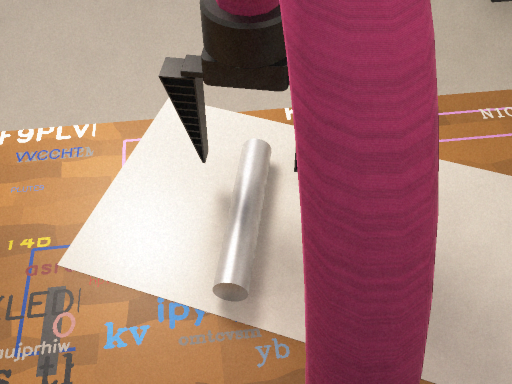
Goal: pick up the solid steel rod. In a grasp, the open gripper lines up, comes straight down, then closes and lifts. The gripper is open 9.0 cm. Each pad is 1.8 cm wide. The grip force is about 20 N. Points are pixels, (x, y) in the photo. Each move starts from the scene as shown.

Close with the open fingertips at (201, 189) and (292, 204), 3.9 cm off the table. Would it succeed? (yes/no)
no

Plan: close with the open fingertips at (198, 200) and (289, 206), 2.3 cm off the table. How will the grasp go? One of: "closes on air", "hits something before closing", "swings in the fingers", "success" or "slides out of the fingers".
slides out of the fingers
